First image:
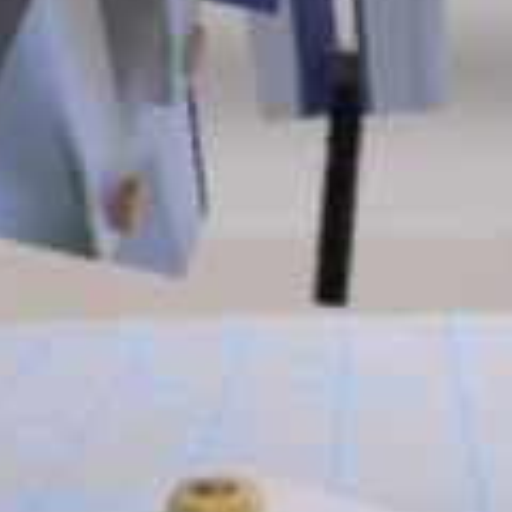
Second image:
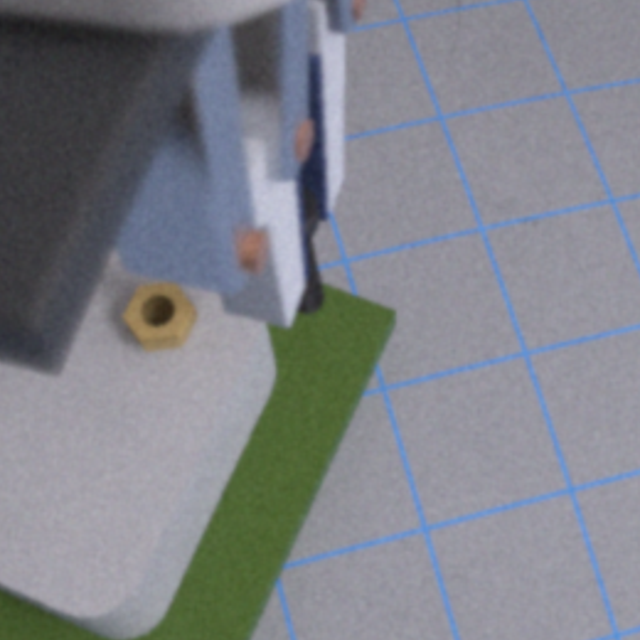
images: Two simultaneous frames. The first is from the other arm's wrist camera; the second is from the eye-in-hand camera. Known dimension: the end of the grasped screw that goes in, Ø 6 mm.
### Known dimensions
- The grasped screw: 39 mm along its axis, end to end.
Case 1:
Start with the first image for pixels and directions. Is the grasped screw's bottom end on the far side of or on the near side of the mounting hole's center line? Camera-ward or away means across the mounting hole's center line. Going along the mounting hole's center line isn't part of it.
far side

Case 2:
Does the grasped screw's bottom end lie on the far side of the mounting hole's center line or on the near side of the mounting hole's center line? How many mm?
far side, 25 mm

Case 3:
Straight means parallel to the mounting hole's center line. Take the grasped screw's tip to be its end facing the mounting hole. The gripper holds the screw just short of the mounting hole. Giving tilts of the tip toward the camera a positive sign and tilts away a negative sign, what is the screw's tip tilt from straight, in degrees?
-3°

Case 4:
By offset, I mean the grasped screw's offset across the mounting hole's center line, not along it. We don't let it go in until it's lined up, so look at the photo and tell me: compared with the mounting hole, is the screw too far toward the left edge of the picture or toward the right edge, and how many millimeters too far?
Toward the right edge, 18 mm
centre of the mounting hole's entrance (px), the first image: (214, 489)
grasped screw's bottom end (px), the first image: (330, 302)
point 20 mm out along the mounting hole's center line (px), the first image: (208, 351)
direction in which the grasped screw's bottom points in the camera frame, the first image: [-0.08, 0.92, 0.39]
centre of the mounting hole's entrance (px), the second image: (157, 310)
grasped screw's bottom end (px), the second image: (307, 298)
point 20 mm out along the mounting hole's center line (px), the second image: (137, 263)
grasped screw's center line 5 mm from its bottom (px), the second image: (304, 289)
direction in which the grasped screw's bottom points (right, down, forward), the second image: [0.04, 0.10, 0.99]
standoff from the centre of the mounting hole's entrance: 21 mm
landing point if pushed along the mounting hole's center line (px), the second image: (314, 347)
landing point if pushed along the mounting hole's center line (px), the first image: (332, 432)
